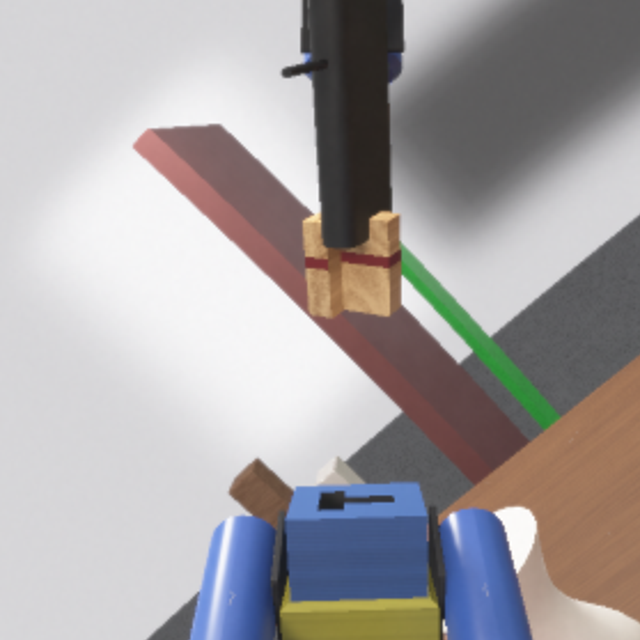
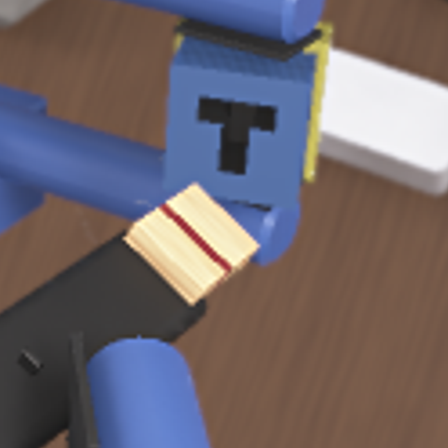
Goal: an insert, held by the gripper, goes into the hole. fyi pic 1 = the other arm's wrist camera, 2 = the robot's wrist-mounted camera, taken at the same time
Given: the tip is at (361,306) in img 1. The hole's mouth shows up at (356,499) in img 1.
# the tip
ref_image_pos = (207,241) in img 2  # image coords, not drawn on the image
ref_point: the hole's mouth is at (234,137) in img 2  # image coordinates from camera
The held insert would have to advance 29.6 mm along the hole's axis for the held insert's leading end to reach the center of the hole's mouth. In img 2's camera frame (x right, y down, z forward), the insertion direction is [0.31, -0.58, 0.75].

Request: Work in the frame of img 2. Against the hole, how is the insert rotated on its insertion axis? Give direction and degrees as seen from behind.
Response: Clockwise 28°
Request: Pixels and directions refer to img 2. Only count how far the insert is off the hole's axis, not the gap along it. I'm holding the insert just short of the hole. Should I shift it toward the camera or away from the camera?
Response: I should shift it toward the camera.
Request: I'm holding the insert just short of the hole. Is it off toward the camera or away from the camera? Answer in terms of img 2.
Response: It's off away from the camera.
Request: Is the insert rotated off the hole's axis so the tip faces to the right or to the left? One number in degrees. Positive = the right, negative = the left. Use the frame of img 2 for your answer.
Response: +21
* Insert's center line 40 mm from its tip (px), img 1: (349,37)
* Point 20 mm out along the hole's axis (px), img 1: (352,370)
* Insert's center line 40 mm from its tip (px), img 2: (20,379)
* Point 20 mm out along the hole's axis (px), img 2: (214,197)
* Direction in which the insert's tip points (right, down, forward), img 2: [0.63, -0.47, 0.62]
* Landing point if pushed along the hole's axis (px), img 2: (237,148)
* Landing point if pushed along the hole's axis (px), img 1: (367,498)
